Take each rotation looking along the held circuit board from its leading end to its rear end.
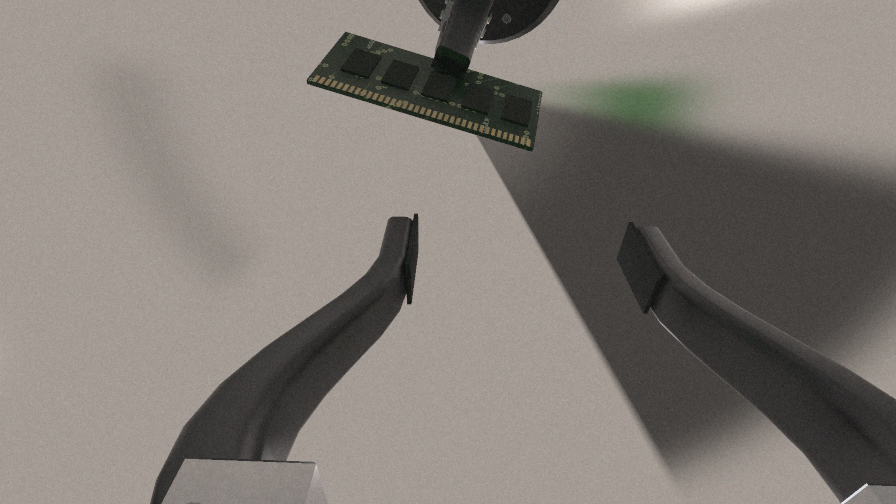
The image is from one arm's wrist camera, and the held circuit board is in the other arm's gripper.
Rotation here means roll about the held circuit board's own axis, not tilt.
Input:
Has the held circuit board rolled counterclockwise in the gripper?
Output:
Yes
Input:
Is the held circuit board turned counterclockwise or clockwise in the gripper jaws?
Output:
Counterclockwise
